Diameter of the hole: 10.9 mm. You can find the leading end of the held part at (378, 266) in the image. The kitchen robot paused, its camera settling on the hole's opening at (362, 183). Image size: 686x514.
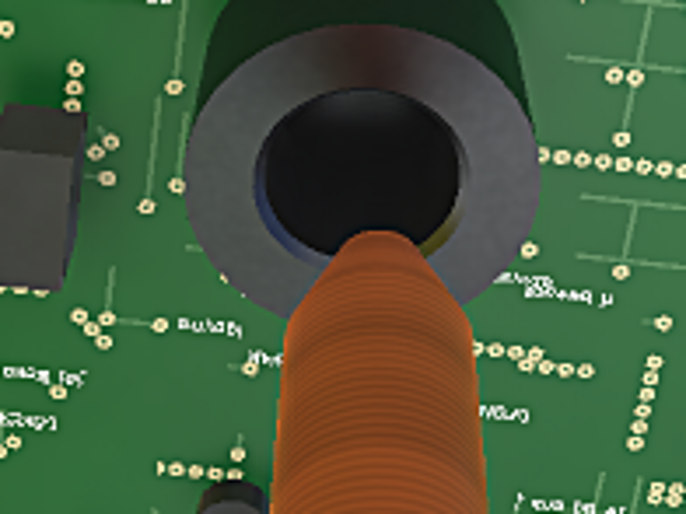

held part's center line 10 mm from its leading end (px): (379, 430)
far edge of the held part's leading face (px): (379, 302)
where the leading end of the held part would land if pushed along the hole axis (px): (377, 185)
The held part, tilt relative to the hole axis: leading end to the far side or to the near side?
near side
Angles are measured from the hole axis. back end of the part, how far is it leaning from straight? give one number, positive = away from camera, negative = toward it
+2.5°
